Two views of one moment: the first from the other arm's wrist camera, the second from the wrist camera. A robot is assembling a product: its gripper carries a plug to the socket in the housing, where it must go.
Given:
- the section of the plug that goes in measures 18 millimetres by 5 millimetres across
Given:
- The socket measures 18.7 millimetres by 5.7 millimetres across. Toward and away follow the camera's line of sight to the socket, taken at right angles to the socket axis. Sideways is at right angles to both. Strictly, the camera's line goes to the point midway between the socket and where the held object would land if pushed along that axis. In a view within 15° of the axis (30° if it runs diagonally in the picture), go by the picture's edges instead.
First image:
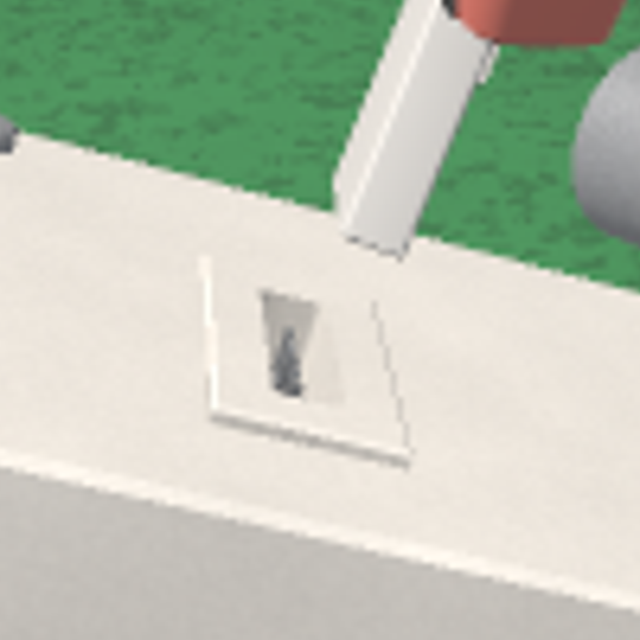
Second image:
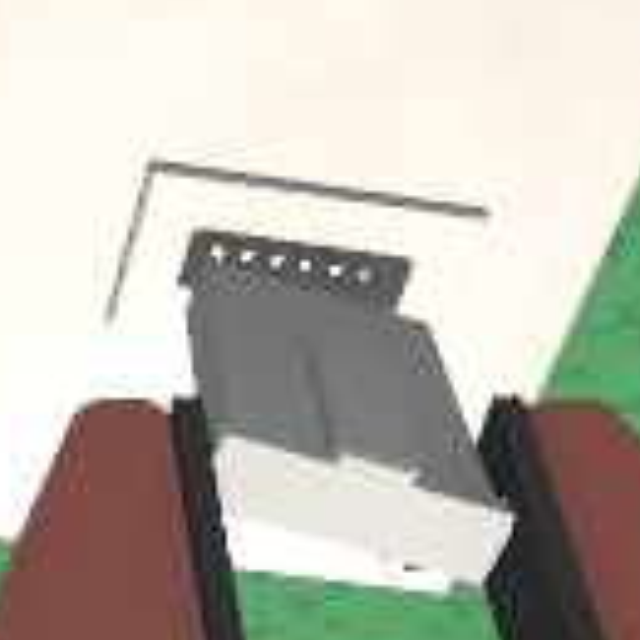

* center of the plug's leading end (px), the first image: (365, 219)
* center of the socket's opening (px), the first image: (301, 346)
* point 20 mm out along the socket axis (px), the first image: (381, 106)
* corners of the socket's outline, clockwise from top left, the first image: (259, 288), (327, 305), (347, 410), (273, 392)
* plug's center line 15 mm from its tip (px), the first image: (441, 35)
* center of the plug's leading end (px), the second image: (306, 318)
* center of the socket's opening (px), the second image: (295, 272)
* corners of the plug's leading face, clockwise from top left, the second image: (206, 257), (431, 322), (404, 377), (182, 314)
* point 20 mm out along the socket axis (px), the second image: (346, 412)
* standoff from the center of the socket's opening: 10.6 mm
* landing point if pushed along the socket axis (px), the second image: (281, 249)
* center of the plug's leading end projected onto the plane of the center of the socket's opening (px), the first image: (324, 342)
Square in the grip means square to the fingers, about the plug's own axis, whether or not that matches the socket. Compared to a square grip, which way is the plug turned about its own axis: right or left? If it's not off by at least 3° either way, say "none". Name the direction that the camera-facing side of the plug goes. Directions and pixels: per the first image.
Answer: left
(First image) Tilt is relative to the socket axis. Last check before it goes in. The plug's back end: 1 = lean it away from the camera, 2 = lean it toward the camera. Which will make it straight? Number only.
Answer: 2
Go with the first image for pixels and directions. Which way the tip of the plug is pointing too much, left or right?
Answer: It points too much to the left.
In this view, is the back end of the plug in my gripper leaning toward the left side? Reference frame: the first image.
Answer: No
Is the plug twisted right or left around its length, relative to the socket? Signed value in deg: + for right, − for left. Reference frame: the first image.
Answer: -6
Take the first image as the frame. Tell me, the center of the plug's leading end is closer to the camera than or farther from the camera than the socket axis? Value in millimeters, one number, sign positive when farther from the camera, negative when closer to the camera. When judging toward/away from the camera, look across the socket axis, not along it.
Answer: 2.1
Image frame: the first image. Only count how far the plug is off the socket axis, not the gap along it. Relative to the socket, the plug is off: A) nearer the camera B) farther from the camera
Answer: B
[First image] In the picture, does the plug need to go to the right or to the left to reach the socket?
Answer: It needs to go to the left.
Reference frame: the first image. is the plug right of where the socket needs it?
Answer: yes
